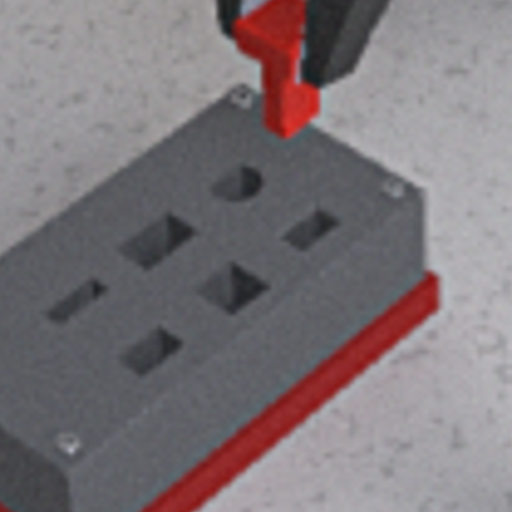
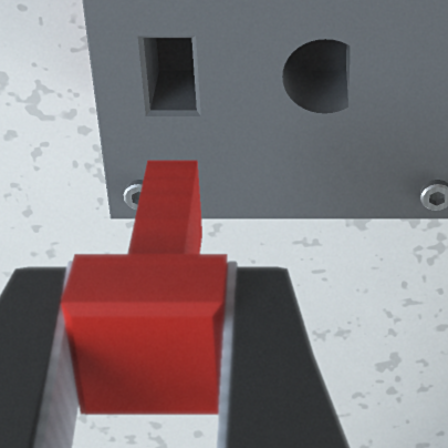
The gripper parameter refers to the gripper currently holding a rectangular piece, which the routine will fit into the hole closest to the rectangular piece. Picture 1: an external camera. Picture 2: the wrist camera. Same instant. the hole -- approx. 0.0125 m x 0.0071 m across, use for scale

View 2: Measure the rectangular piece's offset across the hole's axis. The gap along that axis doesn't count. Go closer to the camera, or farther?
Farther.
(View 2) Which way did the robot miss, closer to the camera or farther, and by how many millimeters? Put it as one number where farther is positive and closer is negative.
-1 mm
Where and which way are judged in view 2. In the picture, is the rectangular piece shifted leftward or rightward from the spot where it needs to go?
It's shifted rightward.
